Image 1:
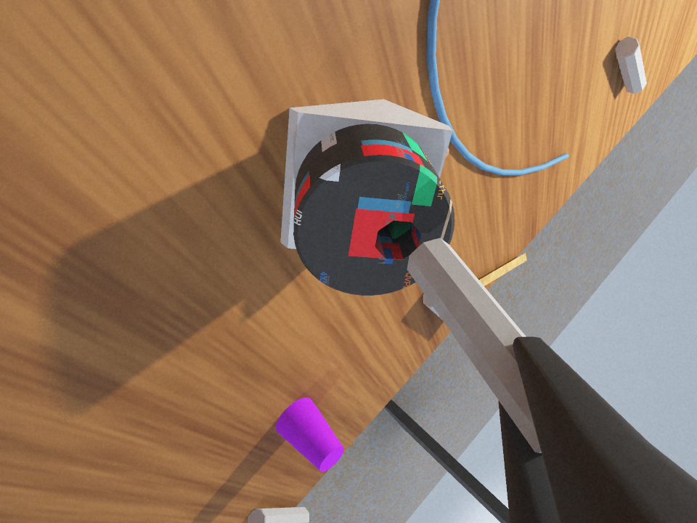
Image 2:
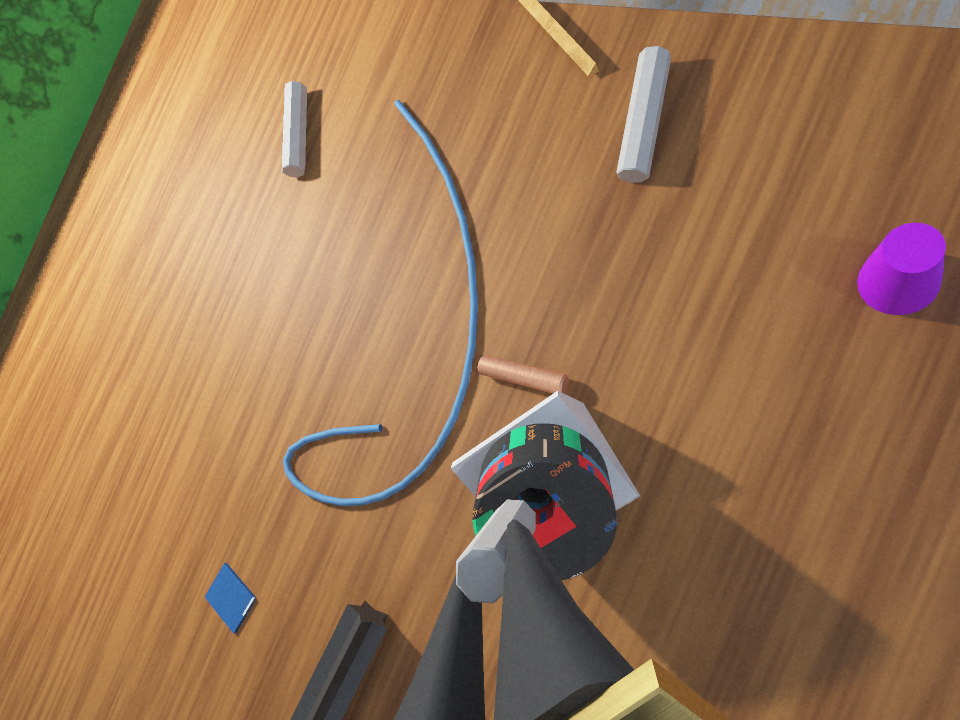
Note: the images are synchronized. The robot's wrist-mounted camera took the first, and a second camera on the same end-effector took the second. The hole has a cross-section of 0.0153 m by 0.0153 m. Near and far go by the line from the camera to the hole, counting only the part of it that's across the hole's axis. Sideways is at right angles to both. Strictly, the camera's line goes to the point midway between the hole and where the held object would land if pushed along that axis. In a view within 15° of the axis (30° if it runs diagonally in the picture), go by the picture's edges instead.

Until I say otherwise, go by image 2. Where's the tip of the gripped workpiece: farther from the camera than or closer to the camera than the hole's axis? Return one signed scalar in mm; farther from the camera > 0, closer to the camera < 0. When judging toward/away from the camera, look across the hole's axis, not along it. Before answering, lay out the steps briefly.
Image 2: tip at (515, 519), hole at (534, 506)
Image 1: tip at (427, 255), hole at (398, 240)
Let g be the gap along the axis, d the offset away from image 2's camera, and s the offset to the right in image 2
s ≈ -6.8 mm
In image 2 it looks 5.0 mm out along the axis: 0.52 g + 0.85 d + 0.02 s = 5.0
In image 1 it looks 7.5 mm out along the axis: 0.55 g - 0.76 d + 0.34 s = 7.5
Solving: g = 14.2 mm, d = -2.6 mm
So: -2.6
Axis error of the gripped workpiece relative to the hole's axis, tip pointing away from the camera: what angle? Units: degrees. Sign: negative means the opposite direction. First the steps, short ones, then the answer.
Tip at (515, 519)
50 mm back along its center line: (491, 560)
If it were straight, that would be at (508, 618)
The difference has a component of 49.0 px closer to the camera
At about 2.95 px/mm, that's 49.0 / 2.95 = 16.6 mm
Its tail end leans asin(16.6 / 50) = 19° that way, so its tip points farther from the camera
So: 19
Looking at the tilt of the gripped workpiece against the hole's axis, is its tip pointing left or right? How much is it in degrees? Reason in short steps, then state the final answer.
Tip at (515, 519)
50 mm back along its center line: (491, 560)
If it were straight, that would be at (508, 618)
The difference has a component of 19.6 px left
At about 3.55 px/mm, that's 19.6 / 3.55 = 5.5 mm
Its tail end leans asin(5.5 / 50) = 6° that way, so its tip points right
So: Right, 6°
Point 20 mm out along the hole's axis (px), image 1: (409, 274)
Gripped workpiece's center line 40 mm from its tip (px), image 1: (503, 355)
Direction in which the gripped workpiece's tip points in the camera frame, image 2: [0.19, 0.02, 0.98]
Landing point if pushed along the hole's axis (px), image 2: (516, 499)
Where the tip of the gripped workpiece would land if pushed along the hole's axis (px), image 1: (417, 233)
